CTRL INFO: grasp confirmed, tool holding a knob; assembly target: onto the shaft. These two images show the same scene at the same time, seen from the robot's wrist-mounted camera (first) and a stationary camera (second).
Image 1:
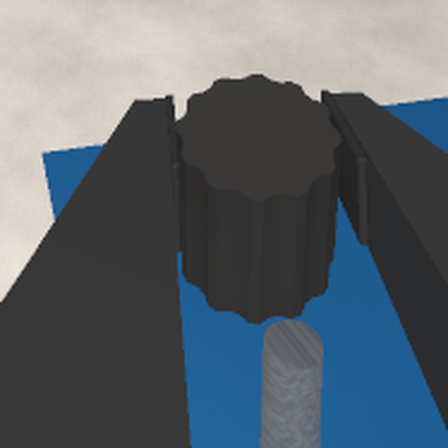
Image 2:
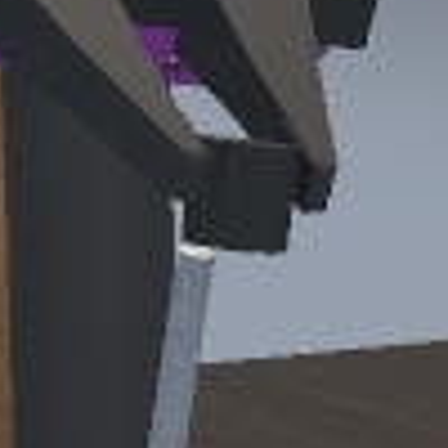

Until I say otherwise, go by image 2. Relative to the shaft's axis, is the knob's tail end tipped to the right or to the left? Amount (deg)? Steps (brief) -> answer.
Leading end at (234, 246)
20 mm back along its center line: (244, 158)
If it were straight, that would be at (247, 161)
The difference has a component of 3.5 px to the left
At about 4.41 px/mm, that's 3.5 / 4.41 = 0.8 mm
Its tail end leans asin(0.8 / 20) = 2° that way, so its leading end points to the right
Answer: left, 2°
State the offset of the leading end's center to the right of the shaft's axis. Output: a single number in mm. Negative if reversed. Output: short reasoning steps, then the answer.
Leading end at (234, 246), shaft at (196, 251)
Gap along the axis ≈ 5.4 mm
Pushed straight on, it lands at (230, 269)
Its miss has a component of 36.0 px to the right
Scale that way ≈ 4.32 px/mm
Offset = 36.0 / 4.32 = 8.3 mm
Answer: 8.3
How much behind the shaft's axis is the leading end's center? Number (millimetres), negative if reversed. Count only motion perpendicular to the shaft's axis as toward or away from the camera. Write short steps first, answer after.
Image 2: leading end at (234, 246), shaft at (196, 251)
Image 1: leading end at (254, 248), shaft at (292, 344)
Let g be the gap along the axis, d the offset away from image 2's camera, and s the offset to the right in image 2
s ≈ 8.3 mm
In image 2 it looks 2.4 mm out along the axis: 0.96 g + 0.27 d = 2.4
In image 1 it looks 11.8 mm out along the axis: 0.73 g - 0.68 d + 0.11 s = 11.8
Solving: g = 5.4 mm, d = -10.2 mm
Answer: -10.2
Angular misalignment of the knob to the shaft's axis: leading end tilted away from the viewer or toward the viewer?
toward
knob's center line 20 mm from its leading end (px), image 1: (257, 150)
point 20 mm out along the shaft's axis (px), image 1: (297, 221)
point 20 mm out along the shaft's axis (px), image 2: (209, 167)
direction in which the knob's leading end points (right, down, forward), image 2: [-0.11, 0.96, 0.25]
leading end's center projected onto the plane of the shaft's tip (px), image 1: (253, 278)
